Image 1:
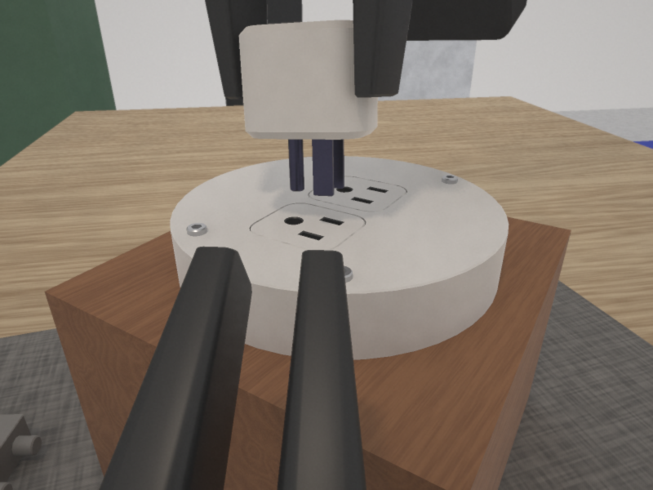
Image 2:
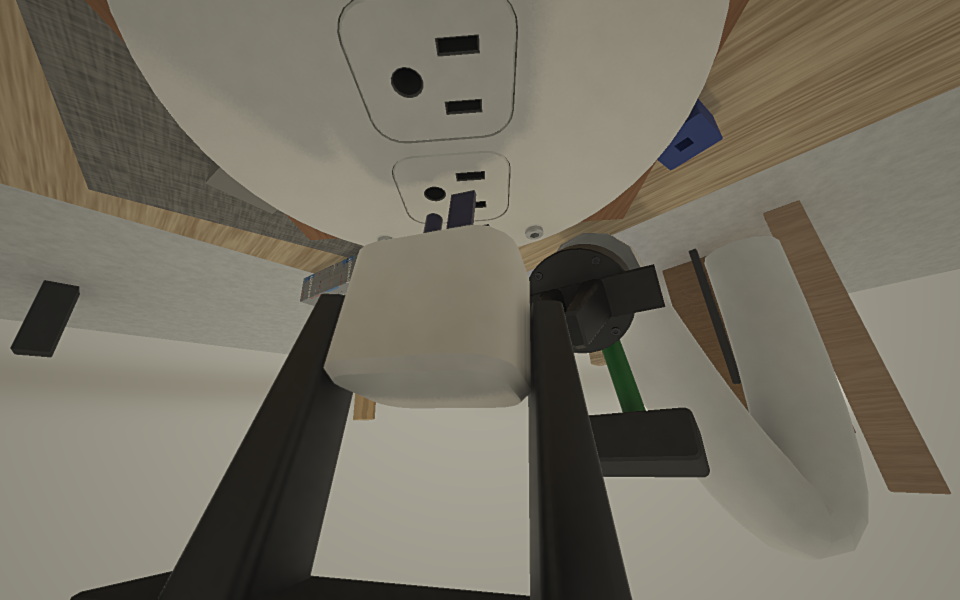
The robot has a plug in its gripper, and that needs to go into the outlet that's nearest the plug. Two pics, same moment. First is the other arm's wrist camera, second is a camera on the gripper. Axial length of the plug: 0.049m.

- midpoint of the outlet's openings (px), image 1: [308, 224]
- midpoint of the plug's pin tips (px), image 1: [314, 191]
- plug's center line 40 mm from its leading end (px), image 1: [310, 59]
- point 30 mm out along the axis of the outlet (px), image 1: [306, 134]
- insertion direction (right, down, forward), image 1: [0.00, 0.89, 0.46]
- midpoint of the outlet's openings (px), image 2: [454, 192]
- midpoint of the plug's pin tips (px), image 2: [454, 214]
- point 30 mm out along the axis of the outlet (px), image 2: [457, 284]
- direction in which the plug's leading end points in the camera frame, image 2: [0.06, -0.86, 0.51]
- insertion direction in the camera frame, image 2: [-0.05, -0.92, 0.39]
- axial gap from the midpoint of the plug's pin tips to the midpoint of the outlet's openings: 10.5 mm
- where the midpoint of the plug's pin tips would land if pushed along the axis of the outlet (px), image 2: [453, 184]
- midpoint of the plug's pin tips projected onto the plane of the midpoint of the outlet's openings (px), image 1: [314, 220]
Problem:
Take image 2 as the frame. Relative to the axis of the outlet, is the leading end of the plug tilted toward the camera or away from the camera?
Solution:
away
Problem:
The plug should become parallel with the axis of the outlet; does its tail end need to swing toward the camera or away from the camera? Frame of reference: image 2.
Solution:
away
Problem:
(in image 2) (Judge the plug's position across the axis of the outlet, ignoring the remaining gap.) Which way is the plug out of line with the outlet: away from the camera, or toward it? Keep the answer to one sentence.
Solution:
It is out of line toward the camera.
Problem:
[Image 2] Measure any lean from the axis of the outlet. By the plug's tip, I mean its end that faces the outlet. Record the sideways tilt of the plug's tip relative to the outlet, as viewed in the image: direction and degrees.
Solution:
Right, 7°
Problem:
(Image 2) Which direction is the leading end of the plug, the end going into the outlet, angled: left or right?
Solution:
right
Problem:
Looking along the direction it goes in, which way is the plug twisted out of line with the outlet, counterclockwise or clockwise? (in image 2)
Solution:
It's twisted 15° counterclockwise out of line.
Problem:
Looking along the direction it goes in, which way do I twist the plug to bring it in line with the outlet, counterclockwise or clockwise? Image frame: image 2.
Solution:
Twist it 15° clockwise.
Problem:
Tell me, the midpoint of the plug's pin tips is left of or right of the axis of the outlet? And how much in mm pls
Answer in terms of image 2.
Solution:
left, 0.3 mm
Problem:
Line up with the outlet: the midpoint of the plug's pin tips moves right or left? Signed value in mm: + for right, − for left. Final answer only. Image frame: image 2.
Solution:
0.3
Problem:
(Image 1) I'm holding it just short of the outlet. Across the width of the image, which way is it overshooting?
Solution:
To the right.
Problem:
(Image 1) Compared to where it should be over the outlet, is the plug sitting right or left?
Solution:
right
